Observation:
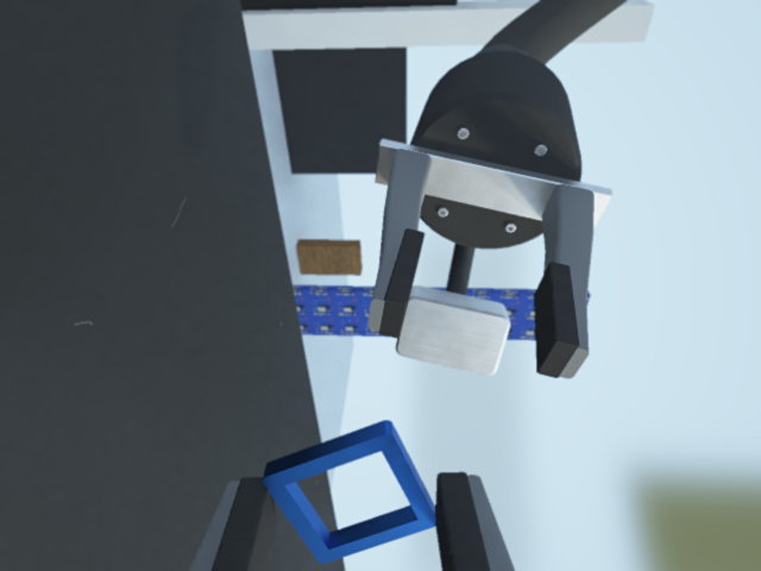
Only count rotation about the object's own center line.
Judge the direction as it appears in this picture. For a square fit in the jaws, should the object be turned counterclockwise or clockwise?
clockwise
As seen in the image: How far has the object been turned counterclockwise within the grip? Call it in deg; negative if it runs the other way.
+21
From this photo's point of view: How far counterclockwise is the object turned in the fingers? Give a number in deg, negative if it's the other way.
+21
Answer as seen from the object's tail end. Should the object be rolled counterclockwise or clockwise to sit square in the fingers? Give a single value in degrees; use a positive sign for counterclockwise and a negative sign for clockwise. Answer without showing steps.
-21
